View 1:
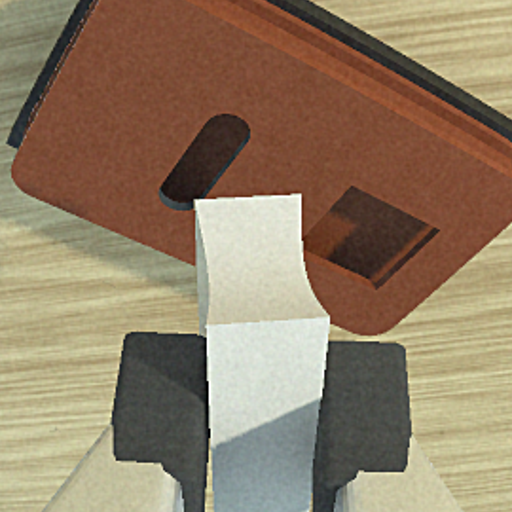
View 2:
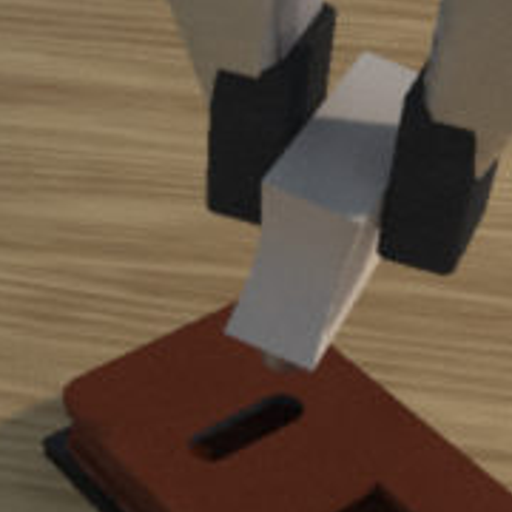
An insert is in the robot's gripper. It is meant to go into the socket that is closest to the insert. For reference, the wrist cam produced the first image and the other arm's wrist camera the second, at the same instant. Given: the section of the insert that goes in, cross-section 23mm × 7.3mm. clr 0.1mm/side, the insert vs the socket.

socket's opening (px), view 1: (202, 164)
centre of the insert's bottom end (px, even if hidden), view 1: (240, 266)
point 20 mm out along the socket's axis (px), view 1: (191, 253)
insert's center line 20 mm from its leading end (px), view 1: (254, 369)
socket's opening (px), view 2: (246, 426)
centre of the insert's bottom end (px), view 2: (299, 332)
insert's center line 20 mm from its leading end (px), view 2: (338, 209)
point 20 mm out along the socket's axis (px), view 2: (255, 327)
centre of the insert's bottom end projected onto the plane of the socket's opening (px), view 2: (285, 441)
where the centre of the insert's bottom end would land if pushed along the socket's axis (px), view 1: (247, 169)
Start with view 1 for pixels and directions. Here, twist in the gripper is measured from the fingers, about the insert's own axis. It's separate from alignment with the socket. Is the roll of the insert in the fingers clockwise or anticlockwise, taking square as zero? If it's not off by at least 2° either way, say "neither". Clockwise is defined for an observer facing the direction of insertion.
neither
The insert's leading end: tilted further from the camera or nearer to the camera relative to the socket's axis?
further
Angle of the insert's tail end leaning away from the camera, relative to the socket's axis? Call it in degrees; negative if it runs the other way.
-5.3
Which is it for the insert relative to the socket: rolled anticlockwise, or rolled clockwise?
anticlockwise
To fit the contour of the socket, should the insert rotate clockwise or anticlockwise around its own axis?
clockwise
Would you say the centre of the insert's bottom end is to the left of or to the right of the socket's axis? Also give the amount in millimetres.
right, 7 mm
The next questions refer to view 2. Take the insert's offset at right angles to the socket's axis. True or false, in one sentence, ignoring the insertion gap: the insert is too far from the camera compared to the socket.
False, it is not too far from the camera.
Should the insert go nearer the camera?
No
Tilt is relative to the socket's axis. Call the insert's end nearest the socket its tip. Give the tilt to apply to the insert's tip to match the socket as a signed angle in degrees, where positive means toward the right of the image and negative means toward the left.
+9.4°
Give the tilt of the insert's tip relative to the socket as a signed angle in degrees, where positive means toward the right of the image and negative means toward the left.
-9.4°
